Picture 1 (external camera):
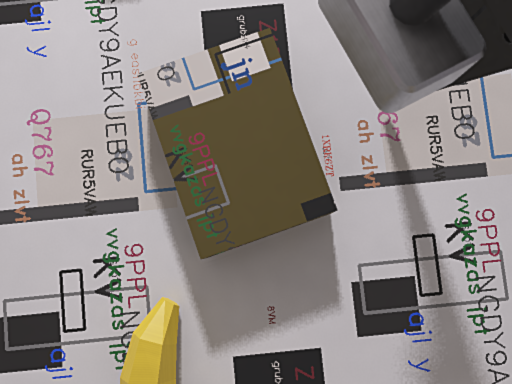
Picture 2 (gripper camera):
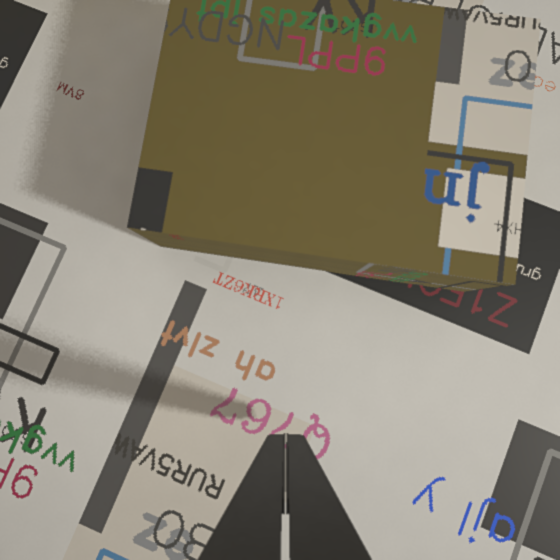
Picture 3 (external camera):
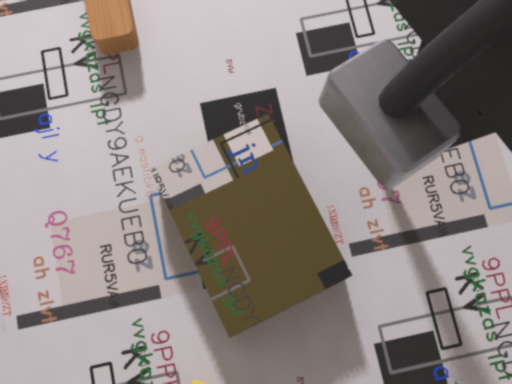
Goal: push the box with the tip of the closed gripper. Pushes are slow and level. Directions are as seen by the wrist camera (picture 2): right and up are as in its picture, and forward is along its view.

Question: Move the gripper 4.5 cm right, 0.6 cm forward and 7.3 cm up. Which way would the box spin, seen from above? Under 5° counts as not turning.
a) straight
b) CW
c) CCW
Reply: c
